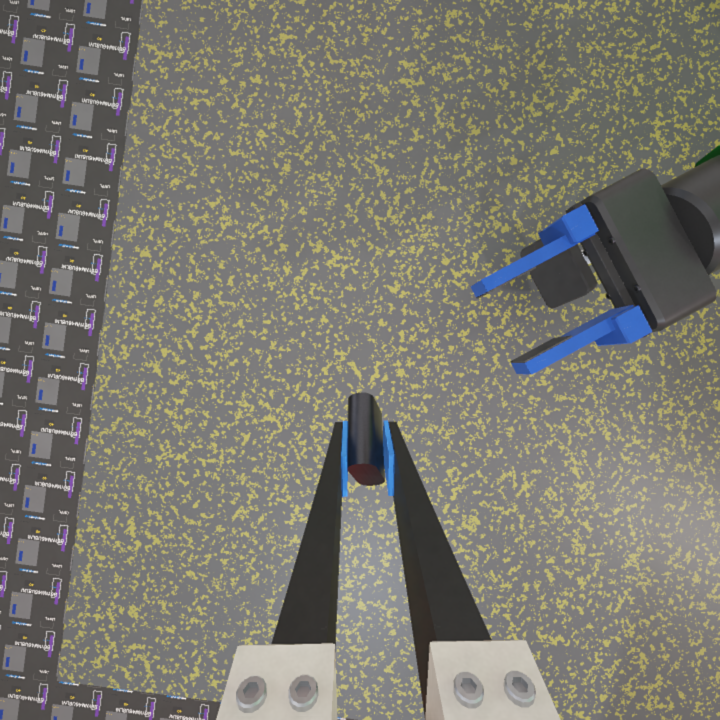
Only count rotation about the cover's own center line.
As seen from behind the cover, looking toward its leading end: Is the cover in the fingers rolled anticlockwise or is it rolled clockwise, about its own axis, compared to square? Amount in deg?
17° anticlockwise

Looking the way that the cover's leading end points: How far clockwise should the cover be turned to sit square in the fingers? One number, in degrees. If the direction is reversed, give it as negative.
17

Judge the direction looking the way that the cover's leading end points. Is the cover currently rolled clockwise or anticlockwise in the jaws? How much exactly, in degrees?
17° anticlockwise
